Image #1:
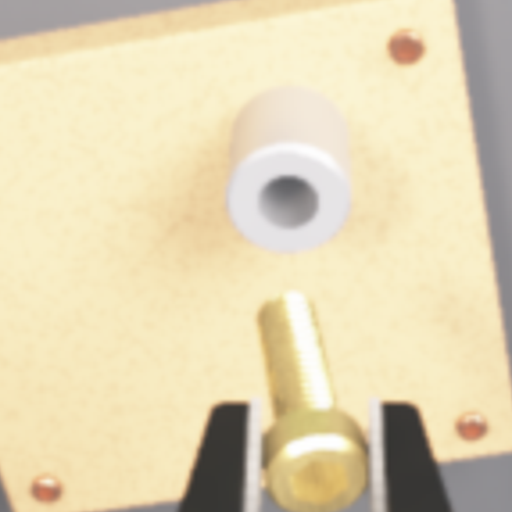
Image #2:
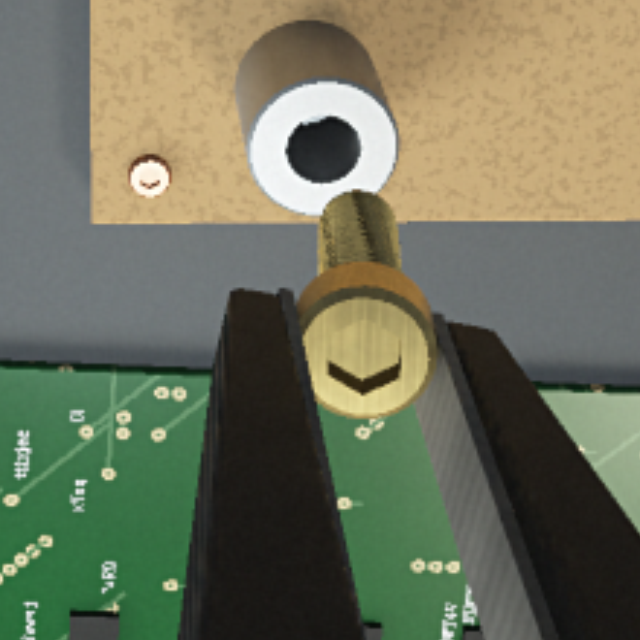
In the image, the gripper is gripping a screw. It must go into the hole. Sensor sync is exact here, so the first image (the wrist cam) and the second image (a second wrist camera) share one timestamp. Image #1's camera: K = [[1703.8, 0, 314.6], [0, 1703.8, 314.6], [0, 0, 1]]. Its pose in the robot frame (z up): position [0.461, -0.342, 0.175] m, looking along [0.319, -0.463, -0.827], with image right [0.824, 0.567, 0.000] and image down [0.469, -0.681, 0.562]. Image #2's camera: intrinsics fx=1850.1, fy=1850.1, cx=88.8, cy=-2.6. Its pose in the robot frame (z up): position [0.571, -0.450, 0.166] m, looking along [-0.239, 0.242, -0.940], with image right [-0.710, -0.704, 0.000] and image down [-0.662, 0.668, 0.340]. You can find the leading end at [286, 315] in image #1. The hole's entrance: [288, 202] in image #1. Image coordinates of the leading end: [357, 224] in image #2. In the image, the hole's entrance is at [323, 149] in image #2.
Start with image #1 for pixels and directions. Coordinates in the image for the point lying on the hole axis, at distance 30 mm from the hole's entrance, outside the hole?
[284, 372]
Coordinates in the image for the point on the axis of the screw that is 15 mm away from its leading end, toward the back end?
[306, 419]
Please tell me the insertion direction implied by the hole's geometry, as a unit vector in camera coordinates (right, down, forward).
[0.00, -0.56, 0.83]
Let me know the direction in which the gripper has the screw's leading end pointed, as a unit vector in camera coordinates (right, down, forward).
[-0.14, -0.61, 0.78]
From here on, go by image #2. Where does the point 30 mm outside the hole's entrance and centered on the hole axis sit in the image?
[374, 328]
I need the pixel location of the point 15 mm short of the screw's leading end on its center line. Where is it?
[361, 305]
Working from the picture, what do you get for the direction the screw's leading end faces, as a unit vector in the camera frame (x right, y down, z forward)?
[0.12, -0.25, 0.96]
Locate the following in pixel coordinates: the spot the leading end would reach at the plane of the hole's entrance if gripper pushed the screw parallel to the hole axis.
[328, 128]
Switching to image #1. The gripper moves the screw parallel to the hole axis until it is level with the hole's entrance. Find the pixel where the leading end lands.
[288, 219]
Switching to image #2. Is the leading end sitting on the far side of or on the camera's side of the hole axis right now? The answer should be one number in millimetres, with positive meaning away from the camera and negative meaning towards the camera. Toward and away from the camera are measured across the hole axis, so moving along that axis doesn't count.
-1.8
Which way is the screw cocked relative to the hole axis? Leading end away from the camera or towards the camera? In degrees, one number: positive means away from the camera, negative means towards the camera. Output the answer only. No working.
+7.2
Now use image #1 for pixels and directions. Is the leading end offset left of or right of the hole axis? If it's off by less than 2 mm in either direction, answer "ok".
ok
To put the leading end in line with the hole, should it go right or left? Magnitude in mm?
0.1 mm left
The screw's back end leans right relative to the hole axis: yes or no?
yes
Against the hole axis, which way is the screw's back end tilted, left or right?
right
